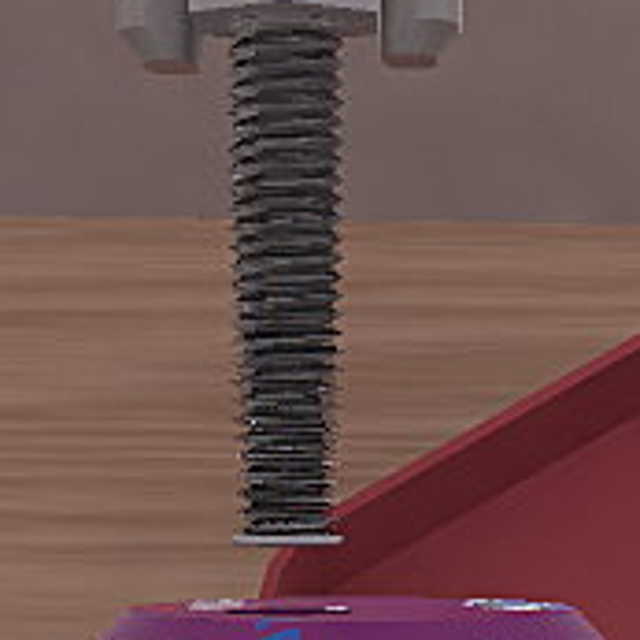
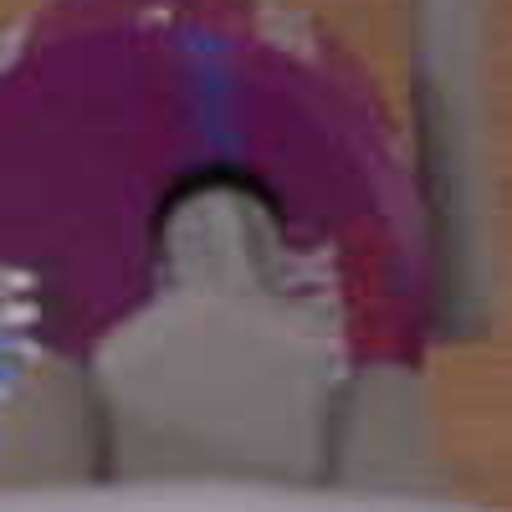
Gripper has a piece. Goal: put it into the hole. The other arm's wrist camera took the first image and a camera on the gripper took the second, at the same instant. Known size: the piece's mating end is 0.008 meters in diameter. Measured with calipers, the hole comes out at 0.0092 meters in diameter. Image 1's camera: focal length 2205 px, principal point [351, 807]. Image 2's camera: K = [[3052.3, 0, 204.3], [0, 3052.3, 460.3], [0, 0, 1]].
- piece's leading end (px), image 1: [287, 545]
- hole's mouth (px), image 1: [289, 611]
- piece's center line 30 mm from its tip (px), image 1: [285, 99]
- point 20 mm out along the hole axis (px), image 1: [288, 319]
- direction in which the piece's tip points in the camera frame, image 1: [0.00, 0.99, 0.14]
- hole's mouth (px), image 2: [219, 228]
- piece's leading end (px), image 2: [221, 248]
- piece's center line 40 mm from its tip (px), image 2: [216, 420]
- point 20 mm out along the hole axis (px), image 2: [217, 301]
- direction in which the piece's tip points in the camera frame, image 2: [0.01, -0.30, 0.96]
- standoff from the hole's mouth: 4.6 mm
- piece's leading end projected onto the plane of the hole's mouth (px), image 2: [221, 232]
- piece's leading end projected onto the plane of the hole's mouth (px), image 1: [287, 611]
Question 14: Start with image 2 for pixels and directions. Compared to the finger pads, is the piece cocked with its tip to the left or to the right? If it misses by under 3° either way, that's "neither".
neither
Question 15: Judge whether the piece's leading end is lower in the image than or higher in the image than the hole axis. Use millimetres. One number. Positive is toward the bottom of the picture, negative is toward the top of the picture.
0.3
